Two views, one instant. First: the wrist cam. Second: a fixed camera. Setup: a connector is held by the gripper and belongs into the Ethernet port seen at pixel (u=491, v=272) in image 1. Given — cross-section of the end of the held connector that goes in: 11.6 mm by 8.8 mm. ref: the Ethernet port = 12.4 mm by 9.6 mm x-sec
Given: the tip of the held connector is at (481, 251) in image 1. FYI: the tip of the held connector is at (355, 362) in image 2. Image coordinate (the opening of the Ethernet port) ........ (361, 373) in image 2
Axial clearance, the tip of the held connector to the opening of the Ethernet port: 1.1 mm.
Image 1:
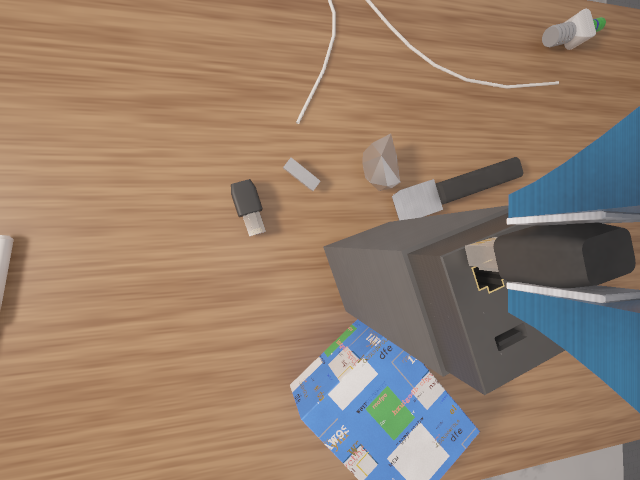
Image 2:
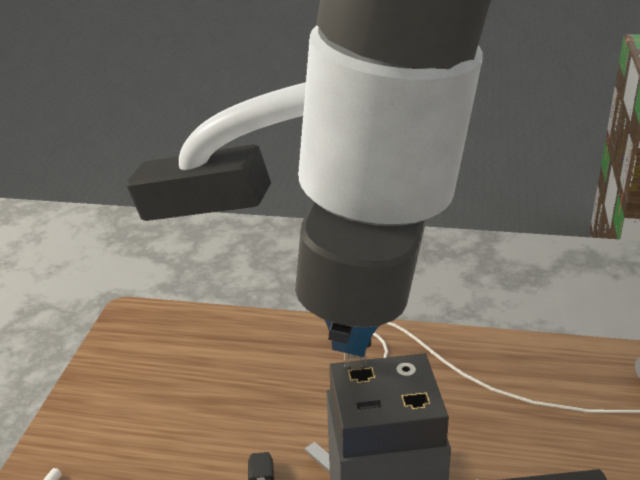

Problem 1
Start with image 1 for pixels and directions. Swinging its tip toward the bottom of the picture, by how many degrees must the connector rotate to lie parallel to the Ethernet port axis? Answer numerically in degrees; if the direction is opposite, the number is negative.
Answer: 0

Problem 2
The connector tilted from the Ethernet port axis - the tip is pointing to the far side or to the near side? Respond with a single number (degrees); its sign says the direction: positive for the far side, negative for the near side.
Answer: 0

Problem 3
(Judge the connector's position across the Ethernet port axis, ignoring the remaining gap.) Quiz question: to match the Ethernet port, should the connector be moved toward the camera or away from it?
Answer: Away from it

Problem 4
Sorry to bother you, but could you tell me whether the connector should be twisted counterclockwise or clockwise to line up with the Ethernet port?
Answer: Counterclockwise
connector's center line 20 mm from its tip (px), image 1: (536, 253)
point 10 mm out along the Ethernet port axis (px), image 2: (361, 359)
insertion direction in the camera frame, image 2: [0.04, 0.84, 0.55]
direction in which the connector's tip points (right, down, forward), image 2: [0.04, 0.84, 0.55]
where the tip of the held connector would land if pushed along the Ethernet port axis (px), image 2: (355, 364)
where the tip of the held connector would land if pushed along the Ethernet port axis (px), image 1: (478, 251)

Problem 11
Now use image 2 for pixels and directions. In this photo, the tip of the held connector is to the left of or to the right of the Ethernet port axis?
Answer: left

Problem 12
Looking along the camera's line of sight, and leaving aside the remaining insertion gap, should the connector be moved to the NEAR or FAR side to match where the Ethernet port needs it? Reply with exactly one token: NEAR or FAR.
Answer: NEAR

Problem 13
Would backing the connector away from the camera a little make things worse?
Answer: Yes
